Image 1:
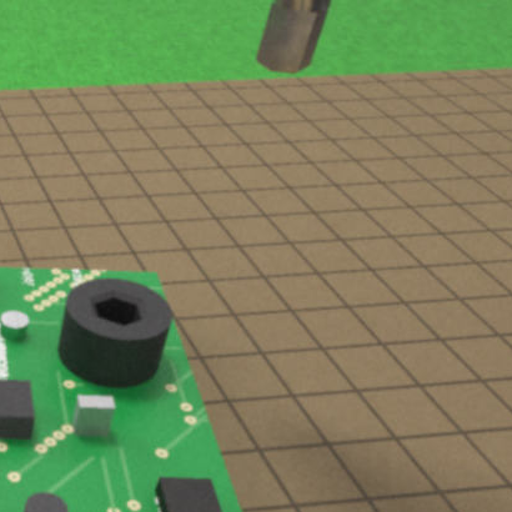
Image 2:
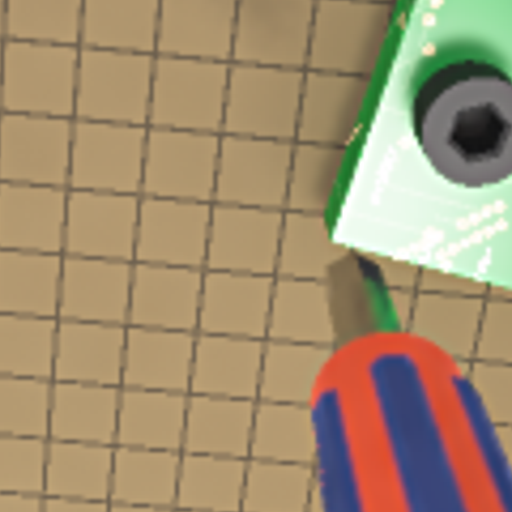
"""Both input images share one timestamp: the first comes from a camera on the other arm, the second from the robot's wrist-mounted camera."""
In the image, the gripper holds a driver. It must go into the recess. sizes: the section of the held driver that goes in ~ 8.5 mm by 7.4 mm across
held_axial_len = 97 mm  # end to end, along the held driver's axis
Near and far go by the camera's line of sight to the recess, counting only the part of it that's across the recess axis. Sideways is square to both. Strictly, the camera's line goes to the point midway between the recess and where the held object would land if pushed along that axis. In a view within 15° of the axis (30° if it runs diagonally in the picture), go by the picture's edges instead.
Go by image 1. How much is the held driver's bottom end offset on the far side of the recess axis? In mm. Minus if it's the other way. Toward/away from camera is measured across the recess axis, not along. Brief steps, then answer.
Image 1: tip at [281, 65], recess at [118, 307]
Image 2: tip at [352, 277], recess at [479, 133]
Let g be the gap along the axis, d the offset away from image 1's camera, and s the offset to the right in image 1
s ≈ 15.6 mm
In image 1 it looks 44.3 mm out along the axis: 0.82 g + 0.57 d - 0.03 s = 44.3
In image 2 it looks -25.5 mm across the axis (right is positive): -0.95 d - 0.31 s = -25.5
Solving: g = 39.5 mm, d = 21.8 mm
So: 21.8
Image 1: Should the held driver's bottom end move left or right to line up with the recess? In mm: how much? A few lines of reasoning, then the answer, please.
Tip at [281, 65], recess at [118, 307]
Gap along the axis ≈ 39.6 mm
Pushed straight in, it lands at [219, 265]
Its miss has a component of 86.6 px right
Scale that way ≈ 5.54 px/mm
Offset = 86.6 / 5.54 = 15.6 mm
So: Left, 15.6 mm
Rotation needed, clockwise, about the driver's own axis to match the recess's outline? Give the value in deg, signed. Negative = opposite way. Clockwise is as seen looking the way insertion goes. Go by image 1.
15
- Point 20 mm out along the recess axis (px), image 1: [140, 211]
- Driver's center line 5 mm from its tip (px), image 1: [291, 35]
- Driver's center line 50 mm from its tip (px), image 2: [408, 473]
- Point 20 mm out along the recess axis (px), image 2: [506, 173]
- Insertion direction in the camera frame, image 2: [0.02, -0.37, 0.93]
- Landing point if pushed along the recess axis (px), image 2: [324, 181]
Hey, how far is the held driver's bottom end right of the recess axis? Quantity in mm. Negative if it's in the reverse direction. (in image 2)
-26.5
